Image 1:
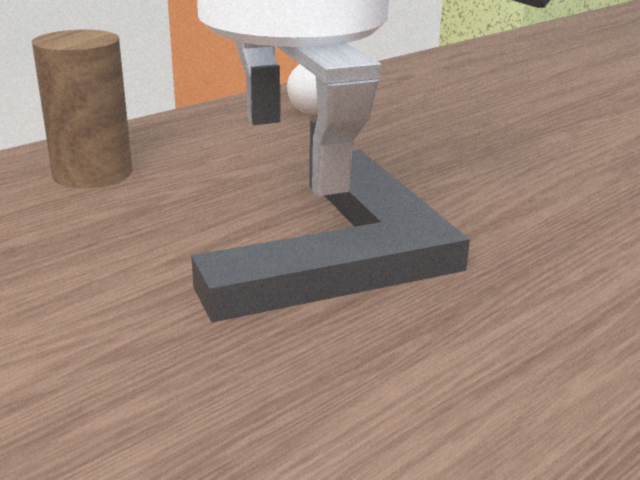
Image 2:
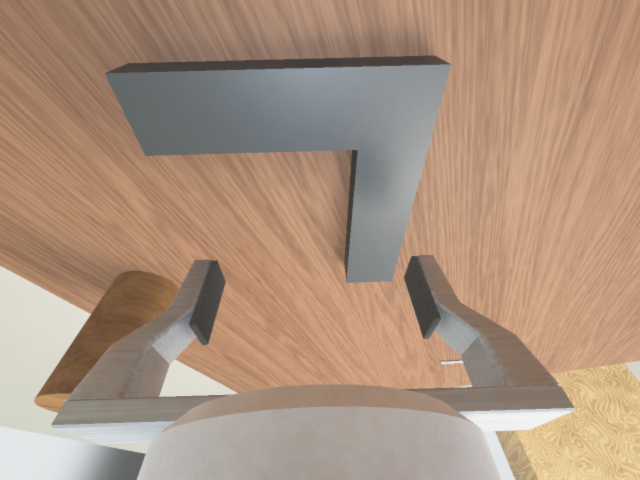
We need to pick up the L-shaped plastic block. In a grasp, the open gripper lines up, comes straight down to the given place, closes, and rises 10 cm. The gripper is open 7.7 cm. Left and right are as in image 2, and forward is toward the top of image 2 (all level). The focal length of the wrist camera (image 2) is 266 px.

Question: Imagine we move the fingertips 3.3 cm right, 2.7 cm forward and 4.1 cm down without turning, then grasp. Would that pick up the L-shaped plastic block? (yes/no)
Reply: yes

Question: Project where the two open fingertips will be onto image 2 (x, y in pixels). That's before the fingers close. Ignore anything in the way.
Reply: [300, 161] and [466, 159]

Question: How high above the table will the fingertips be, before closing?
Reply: 0.7 cm

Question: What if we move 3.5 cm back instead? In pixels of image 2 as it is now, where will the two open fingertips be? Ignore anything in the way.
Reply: [239, 315] and [391, 312]

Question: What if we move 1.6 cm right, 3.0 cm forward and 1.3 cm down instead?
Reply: [251, 189] and [456, 186]

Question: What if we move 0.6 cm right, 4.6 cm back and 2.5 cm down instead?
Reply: [261, 287] and [388, 284]

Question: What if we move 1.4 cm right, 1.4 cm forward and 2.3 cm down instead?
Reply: [258, 210] and [431, 207]
